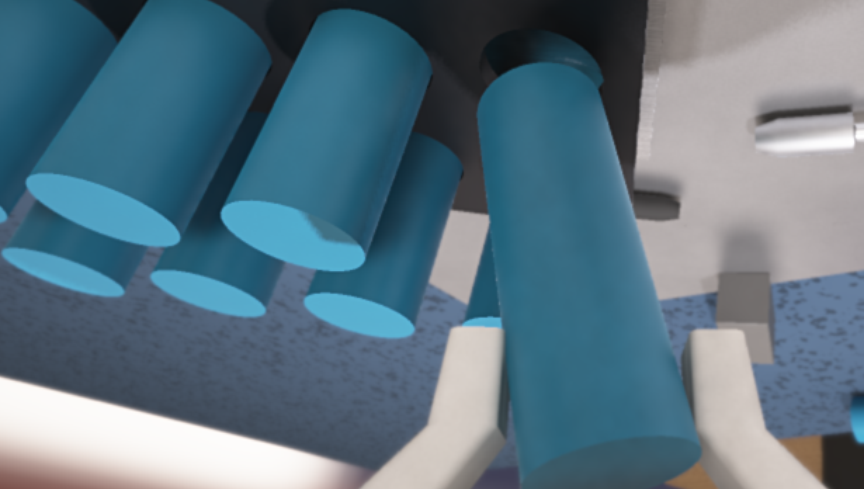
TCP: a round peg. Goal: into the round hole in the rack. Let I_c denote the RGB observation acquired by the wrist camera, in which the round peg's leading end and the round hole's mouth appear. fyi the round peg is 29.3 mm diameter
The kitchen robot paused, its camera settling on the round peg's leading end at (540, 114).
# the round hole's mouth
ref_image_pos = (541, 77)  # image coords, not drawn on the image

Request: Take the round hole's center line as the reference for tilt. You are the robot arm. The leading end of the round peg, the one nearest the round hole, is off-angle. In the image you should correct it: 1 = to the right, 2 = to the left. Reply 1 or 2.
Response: 1
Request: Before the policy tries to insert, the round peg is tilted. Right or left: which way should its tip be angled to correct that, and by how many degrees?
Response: Right, 17 degrees
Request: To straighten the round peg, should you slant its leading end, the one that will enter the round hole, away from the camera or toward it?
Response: toward
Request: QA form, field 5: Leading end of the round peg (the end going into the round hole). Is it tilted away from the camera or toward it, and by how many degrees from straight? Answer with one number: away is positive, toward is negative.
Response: 13°
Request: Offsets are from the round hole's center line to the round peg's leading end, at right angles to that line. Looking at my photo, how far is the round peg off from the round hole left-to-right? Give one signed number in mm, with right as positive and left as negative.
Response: +1.8 mm
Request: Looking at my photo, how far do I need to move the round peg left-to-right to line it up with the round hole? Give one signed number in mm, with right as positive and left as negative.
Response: -1.8 mm
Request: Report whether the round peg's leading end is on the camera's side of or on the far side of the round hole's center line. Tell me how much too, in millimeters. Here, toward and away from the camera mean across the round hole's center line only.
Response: 0.6 mm to the camera's side
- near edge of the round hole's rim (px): (552, 32)
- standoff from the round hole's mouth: 11.3 mm
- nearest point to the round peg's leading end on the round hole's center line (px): (532, 113)
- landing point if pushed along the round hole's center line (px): (549, 77)
